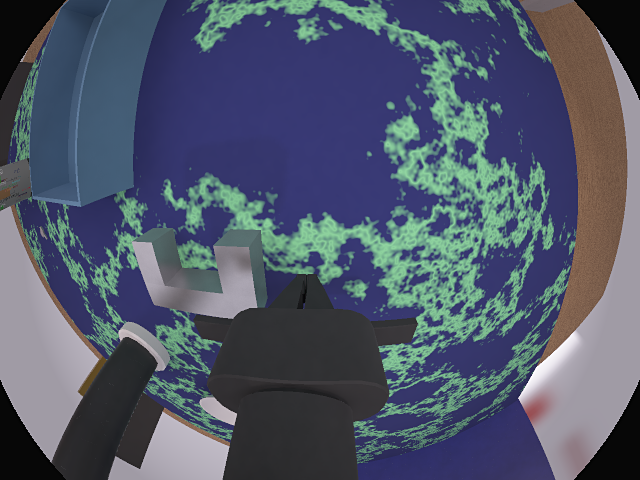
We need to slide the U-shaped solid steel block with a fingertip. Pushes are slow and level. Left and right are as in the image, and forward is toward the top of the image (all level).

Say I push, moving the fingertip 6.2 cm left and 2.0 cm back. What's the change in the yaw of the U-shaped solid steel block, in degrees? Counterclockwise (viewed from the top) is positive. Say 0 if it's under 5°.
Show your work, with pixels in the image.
The push goes from [307, 278] to [233, 296].
In the image, it goes mostly left.
The center of mass is at [199, 278].
The push's line passes below the center of mass.
Pushing left, below the center of mass, turns it clockwise.
Answer: -9
